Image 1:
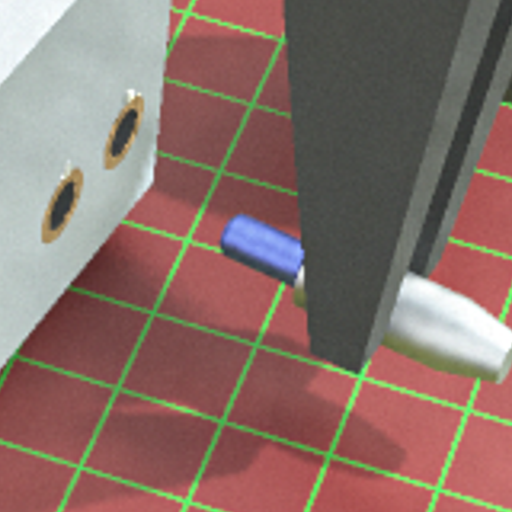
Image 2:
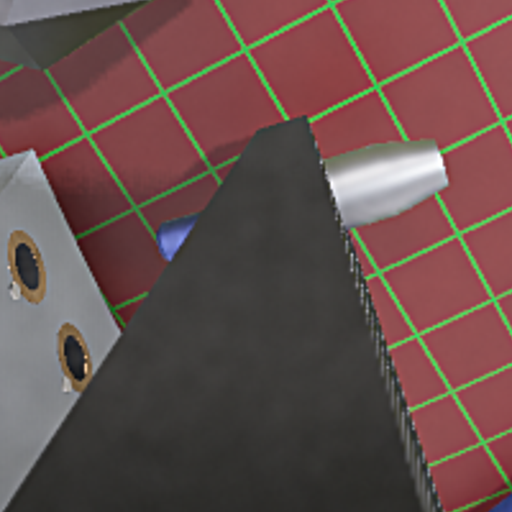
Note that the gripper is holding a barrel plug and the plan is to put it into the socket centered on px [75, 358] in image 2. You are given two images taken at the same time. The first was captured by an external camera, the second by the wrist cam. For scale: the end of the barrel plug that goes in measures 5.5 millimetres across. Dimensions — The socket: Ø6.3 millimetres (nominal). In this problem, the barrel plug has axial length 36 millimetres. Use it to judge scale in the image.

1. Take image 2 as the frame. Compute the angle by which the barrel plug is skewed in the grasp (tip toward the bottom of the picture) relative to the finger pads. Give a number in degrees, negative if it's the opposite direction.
0
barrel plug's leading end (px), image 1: [227, 232]
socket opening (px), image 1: [62, 205]
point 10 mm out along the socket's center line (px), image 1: [137, 240]
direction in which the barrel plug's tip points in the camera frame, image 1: [-0.85, -0.37, 0.38]
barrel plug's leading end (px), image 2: [162, 244]
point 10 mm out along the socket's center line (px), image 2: [143, 342]
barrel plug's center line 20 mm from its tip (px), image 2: [313, 201]
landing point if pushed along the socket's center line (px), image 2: [48, 275]
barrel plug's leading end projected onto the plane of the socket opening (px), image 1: [105, 176]
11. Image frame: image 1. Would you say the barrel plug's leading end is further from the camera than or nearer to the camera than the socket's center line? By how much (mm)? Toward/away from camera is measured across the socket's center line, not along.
10.3 mm further
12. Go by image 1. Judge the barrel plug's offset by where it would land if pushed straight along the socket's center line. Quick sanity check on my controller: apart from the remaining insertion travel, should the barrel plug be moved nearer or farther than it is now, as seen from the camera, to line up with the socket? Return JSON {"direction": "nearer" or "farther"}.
{"direction": "nearer"}
